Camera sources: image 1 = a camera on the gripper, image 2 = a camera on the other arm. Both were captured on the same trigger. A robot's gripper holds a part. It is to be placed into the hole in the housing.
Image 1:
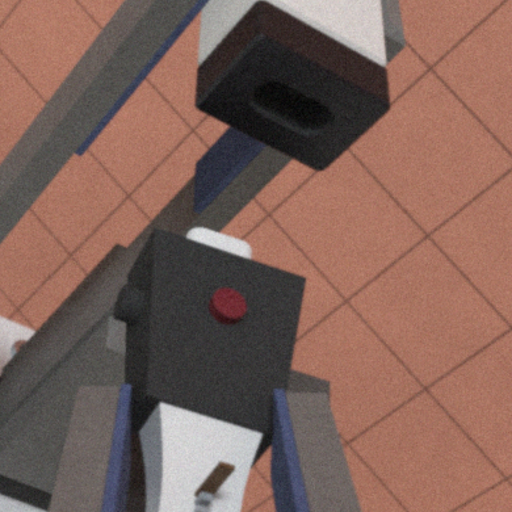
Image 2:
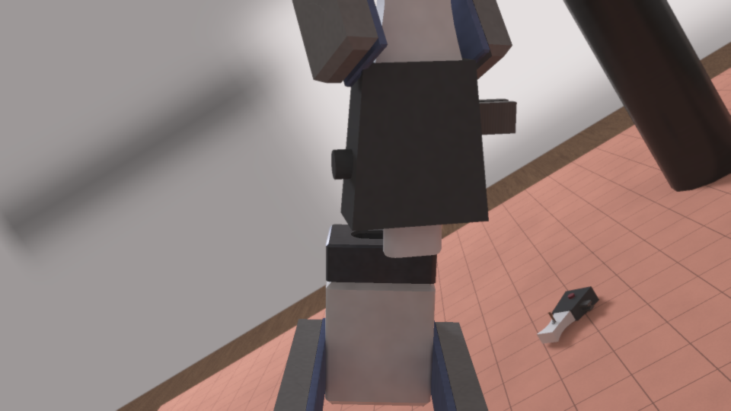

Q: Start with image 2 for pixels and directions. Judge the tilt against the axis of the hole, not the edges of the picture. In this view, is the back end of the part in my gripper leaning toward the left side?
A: Yes
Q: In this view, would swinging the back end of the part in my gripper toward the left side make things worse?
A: Yes
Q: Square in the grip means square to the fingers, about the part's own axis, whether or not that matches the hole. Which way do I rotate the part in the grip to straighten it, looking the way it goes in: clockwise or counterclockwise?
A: counterclockwise
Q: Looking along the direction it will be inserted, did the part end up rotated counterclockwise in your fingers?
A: No
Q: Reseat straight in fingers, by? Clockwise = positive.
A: -20°
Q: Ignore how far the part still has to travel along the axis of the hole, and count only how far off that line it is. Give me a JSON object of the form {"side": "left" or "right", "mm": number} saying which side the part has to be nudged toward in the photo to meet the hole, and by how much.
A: {"side": "left", "mm": 5}
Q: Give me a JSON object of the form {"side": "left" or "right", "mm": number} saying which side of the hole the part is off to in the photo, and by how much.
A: {"side": "right", "mm": 5}
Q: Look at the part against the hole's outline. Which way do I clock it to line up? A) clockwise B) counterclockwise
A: A
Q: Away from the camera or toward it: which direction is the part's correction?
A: Away from the camera.
